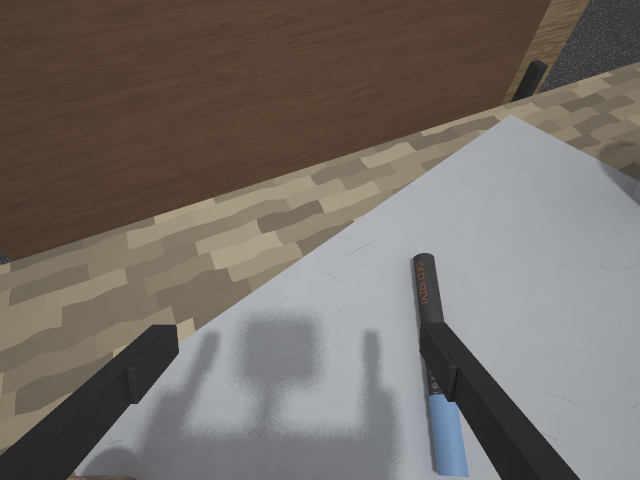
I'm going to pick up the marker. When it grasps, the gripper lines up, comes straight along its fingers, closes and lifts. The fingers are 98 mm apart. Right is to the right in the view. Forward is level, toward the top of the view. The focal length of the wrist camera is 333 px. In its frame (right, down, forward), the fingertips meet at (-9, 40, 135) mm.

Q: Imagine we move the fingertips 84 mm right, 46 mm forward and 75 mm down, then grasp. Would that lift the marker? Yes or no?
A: No
